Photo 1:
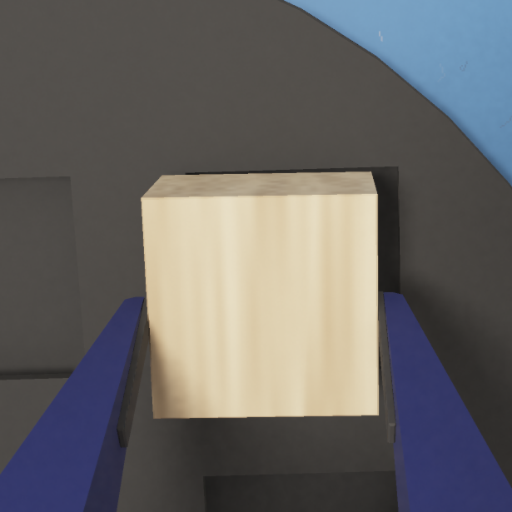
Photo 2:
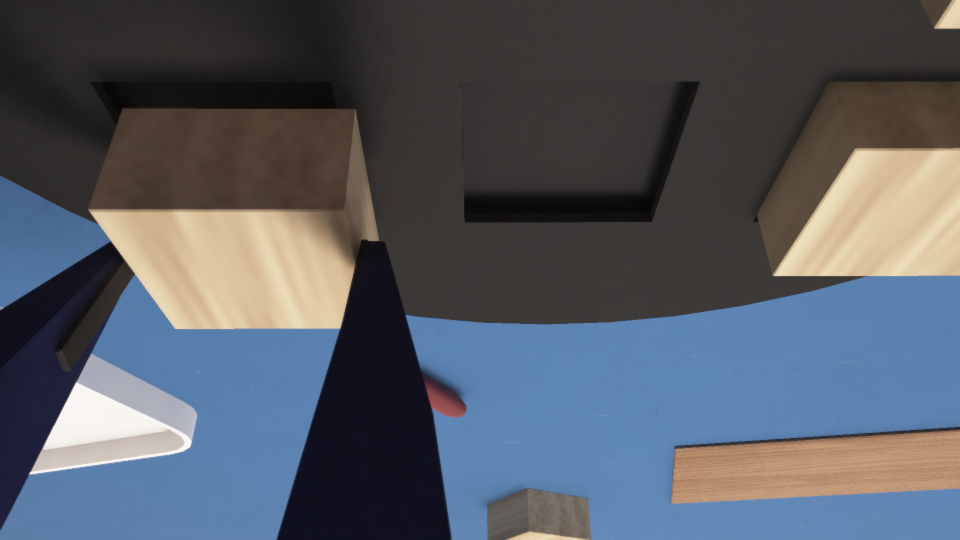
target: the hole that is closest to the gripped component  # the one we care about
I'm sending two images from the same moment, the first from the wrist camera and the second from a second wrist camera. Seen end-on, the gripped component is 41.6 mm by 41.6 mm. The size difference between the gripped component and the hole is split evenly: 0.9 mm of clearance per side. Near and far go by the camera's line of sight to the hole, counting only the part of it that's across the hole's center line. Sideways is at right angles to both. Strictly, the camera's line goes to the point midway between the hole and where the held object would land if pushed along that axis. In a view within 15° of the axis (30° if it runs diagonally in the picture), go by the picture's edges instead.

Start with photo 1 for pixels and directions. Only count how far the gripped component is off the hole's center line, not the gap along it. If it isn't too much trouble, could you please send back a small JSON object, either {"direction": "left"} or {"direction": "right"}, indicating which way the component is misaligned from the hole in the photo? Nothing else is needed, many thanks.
{"direction": "left"}

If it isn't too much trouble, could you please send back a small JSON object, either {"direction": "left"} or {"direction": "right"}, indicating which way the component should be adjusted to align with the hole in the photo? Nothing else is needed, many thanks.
{"direction": "right"}

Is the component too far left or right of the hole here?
left
